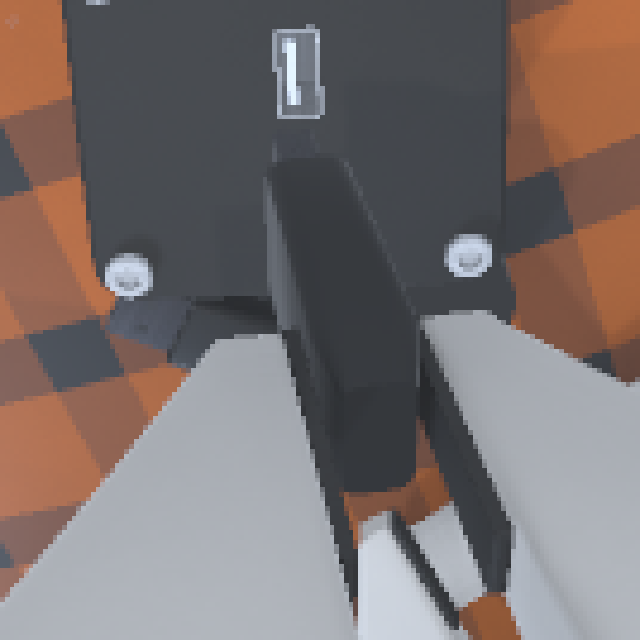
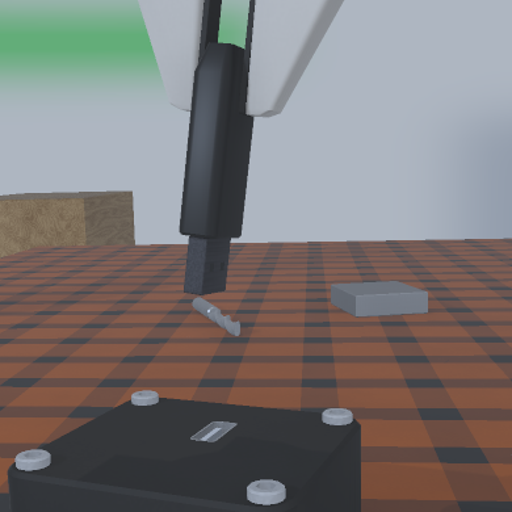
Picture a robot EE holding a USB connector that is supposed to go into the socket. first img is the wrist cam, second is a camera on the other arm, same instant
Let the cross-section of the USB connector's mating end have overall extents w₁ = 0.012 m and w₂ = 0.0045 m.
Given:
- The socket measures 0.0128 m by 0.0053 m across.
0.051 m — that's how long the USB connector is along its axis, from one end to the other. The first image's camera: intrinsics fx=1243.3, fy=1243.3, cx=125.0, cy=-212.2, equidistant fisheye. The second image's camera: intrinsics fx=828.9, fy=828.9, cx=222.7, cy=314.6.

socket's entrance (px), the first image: [298, 74]
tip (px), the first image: [292, 179]
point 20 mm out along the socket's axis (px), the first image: [302, 139]
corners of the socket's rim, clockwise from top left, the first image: [276, 32], [315, 29], [319, 115], [281, 118]
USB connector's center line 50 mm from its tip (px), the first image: [377, 435]
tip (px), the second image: [204, 291]
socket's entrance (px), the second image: [214, 431]
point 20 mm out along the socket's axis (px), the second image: [211, 342]
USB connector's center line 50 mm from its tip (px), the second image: [229, 51]
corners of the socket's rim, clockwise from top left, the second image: [190, 438], [214, 421], [236, 423], [213, 441]
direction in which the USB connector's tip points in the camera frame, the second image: [-0.10, 0.98, 0.16]
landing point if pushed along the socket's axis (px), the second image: [209, 429]
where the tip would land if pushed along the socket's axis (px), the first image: [287, 71]
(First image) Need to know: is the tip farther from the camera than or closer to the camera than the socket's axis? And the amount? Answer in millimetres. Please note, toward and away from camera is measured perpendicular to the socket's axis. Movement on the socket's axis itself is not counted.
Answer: closer, 0.5 mm
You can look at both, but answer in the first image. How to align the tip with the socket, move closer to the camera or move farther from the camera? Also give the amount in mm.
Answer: farther, 0.5 mm
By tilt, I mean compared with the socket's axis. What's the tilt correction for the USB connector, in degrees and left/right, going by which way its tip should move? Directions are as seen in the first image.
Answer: 7° right
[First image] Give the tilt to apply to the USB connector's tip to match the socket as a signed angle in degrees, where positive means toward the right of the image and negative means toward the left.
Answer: +7°
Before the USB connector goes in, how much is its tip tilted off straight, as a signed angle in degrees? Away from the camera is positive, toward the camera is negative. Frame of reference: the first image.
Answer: +4°
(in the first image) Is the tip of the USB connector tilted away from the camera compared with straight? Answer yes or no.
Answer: yes
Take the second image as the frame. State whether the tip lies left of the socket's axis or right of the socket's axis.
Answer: left
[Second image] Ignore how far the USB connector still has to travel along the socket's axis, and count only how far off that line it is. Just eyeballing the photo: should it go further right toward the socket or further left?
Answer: It should go further right.
